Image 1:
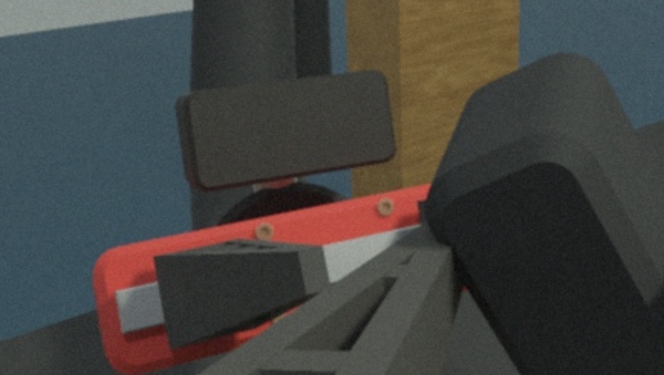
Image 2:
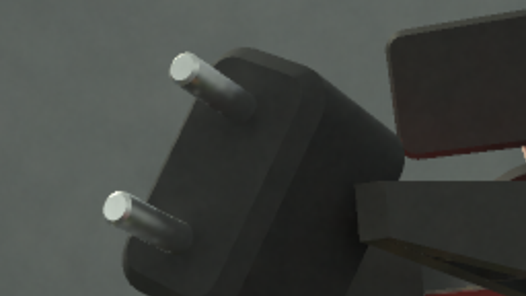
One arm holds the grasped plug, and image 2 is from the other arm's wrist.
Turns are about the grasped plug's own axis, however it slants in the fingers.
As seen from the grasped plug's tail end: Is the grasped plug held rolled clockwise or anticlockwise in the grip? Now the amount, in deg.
anticlockwise, 28 degrees
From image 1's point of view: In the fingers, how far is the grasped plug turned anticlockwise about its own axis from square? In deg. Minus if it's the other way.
28
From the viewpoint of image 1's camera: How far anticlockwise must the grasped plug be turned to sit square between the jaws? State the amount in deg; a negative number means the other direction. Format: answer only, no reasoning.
-28
